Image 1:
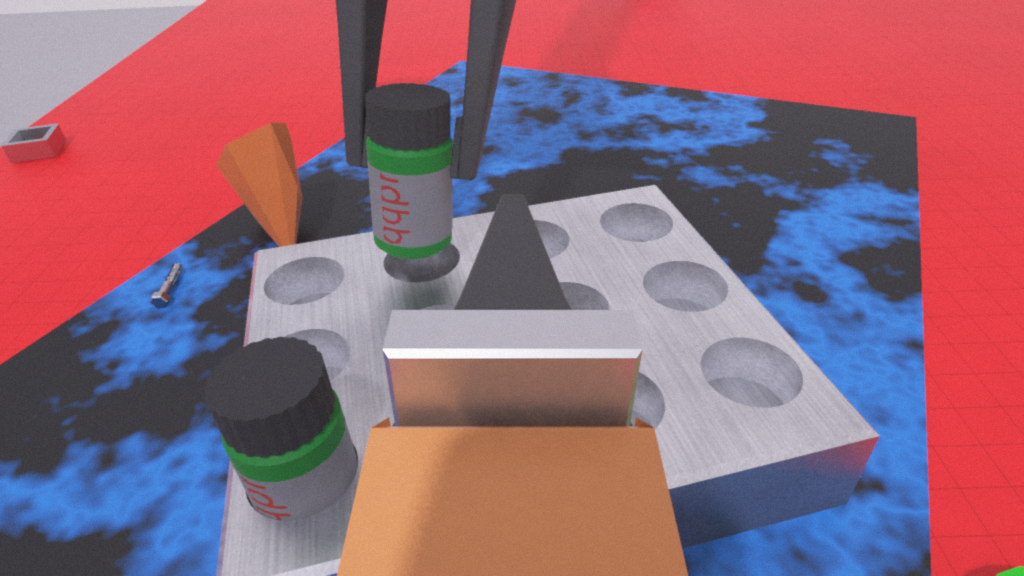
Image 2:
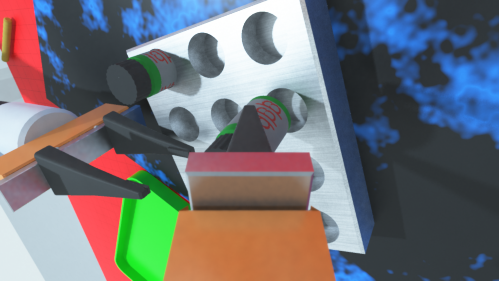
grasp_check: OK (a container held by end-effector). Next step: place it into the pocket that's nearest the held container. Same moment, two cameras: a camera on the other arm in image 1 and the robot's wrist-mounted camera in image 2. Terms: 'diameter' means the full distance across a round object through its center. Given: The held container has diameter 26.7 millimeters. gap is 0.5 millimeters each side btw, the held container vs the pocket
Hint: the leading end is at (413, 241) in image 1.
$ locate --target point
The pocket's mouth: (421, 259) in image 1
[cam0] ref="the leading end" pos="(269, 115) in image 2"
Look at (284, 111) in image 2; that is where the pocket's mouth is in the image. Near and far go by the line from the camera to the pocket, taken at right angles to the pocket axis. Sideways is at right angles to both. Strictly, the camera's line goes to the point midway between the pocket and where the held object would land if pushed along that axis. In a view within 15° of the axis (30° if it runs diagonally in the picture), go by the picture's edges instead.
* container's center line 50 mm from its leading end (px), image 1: (408, 98)
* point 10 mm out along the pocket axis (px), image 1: (418, 236)
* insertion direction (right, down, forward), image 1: [0.04, 0.79, 0.61]
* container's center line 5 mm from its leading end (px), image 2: (265, 120)
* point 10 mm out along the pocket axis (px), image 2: (277, 118)
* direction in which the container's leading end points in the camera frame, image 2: [0.43, -0.54, 0.73]
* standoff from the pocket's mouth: 10.7 mm
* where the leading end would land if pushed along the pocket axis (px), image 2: (277, 108)
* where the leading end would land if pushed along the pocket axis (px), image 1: (417, 266)

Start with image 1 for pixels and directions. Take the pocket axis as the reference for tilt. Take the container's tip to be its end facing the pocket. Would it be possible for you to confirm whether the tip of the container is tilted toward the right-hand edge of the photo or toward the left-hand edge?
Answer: It is tilted toward the left-hand edge.

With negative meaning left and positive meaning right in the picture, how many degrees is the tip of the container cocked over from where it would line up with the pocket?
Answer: -6°

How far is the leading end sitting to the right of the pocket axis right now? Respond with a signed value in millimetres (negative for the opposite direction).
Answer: -1.9

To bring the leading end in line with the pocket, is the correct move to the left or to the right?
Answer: right

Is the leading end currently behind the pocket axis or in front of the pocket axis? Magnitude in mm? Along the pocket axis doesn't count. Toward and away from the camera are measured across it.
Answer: in front, 4.2 mm

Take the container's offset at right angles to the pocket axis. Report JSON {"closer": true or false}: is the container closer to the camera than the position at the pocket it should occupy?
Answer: {"closer": true}

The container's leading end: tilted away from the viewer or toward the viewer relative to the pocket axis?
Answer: toward

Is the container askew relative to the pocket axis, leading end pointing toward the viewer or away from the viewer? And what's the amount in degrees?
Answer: toward, 2 degrees
